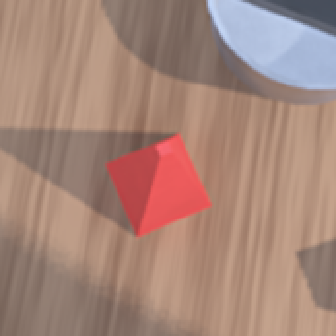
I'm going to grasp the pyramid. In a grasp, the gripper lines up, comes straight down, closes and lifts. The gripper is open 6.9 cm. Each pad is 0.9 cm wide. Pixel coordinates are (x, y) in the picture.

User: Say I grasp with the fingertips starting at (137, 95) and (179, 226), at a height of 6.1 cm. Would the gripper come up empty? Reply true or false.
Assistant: false
